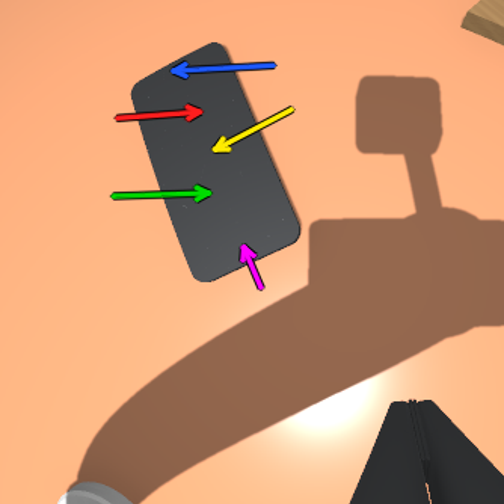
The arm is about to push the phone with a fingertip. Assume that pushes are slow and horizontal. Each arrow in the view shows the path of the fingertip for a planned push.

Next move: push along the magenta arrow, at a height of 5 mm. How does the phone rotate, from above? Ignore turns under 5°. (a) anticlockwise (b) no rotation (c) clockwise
b
